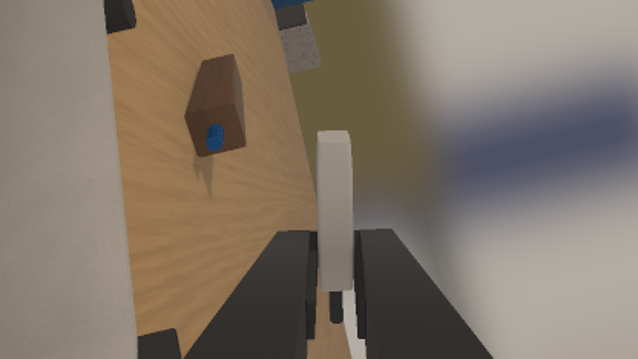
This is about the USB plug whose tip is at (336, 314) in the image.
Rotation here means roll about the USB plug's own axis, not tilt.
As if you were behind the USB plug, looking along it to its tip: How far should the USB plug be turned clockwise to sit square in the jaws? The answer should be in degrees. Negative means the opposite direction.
2
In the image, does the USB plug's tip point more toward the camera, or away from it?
Away
